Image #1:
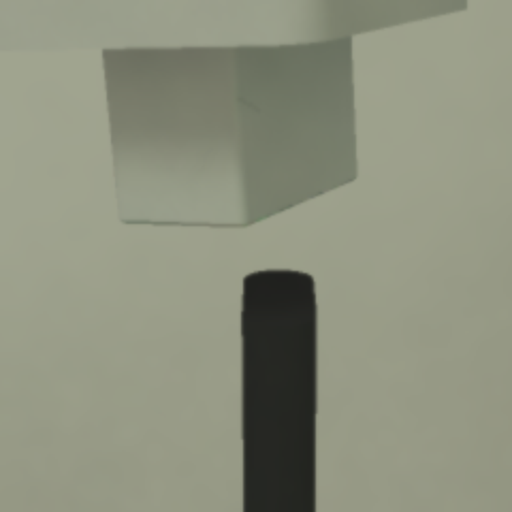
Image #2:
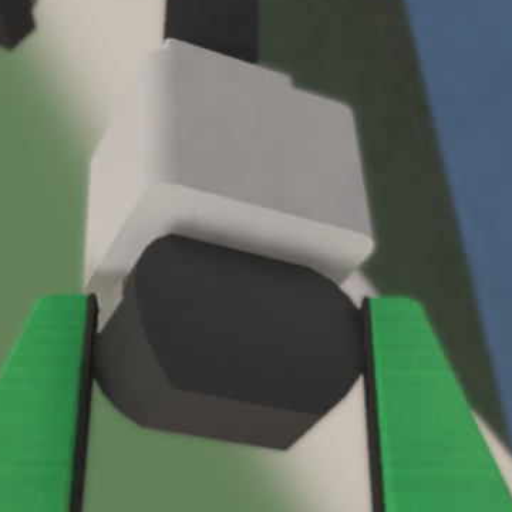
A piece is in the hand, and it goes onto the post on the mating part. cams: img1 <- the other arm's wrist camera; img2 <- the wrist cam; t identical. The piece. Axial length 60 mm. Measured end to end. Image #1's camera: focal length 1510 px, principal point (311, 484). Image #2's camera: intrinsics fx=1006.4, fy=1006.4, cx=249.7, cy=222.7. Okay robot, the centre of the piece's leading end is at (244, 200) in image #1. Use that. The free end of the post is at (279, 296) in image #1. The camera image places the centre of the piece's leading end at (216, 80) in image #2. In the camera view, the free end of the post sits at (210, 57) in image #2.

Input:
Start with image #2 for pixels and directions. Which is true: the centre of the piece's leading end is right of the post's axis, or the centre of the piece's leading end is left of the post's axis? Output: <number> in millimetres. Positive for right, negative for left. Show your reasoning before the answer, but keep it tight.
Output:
Leading end at (216, 80), post at (210, 57)
Gap along the axis ≈ 7.6 mm
Pushed straight on, it lands at (217, 45)
Its miss has a component of 6.7 px right
Scale that way ≈ 6.09 px/mm
Offset = 6.7 / 6.09 = 1.1 mm
Answer: 1.1
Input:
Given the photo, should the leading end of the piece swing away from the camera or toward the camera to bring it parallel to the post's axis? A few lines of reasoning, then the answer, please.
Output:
Leading end at (216, 80)
50 mm back along its center line: (229, 351)
If it were straight, that would be at (210, 363)
The difference has a component of 11.4 px toward the camera
At about 3.56 px/mm, that's 11.4 / 3.56 = 3.2 mm
Its tail end leans asin(3.2 / 50) = 4° that way, so its leading end points away from the camera
Answer: toward
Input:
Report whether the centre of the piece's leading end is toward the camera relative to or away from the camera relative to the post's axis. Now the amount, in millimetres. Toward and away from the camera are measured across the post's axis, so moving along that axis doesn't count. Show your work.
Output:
Image #2: leading end at (216, 80), post at (210, 57)
Image #1: leading end at (244, 200), post at (279, 296)
Let g be the gap along the axis, d the offset away from image #2's camera, and s the offset to the right in image #2
s ≈ 1.1 mm
In image #2 it looks 3.5 mm out along the axis: 0.72 g + 0.7 d = 3.5
In image #1 it looks -2.8 mm across the axis (right is positive): 1.0 d + 0.05 s = -2.8
Solving: g = 7.6 mm, d = -2.9 mm
Answer: toward, 2.9 mm
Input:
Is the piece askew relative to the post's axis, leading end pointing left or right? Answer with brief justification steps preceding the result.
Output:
Leading end at (216, 80)
50 mm back along its center line: (229, 351)
If it were straight, that would be at (210, 363)
The difference has a component of 19.0 px right
At about 7.73 px/mm, that's 19.0 / 7.73 = 2.5 mm
Its tail end leans asin(2.5 / 50) = 3° that way, so its leading end points left
Answer: left
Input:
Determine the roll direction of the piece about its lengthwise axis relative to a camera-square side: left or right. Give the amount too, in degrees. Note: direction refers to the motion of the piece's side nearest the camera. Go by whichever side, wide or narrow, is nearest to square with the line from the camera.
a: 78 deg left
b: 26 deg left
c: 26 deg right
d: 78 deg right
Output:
c
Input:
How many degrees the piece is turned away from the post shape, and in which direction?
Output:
26° clockwise
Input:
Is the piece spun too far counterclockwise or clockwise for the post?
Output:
Clockwise
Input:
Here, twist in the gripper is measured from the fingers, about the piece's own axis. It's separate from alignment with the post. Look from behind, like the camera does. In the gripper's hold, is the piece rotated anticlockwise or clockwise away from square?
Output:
It's rotated clockwise by 24 degrees.
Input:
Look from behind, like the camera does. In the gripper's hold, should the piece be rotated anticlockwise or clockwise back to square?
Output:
It should be rotated anticlockwise by 24 degrees.
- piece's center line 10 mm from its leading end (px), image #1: (235, 71)
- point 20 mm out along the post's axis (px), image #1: (279, 43)
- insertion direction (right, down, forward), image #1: [-0.01, 0.92, 0.40]
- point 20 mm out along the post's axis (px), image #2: (207, 152)
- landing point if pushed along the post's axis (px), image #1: (245, 292)
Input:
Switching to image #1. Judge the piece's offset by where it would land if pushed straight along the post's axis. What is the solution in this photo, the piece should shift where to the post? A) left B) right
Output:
B
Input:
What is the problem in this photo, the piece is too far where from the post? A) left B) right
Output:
A
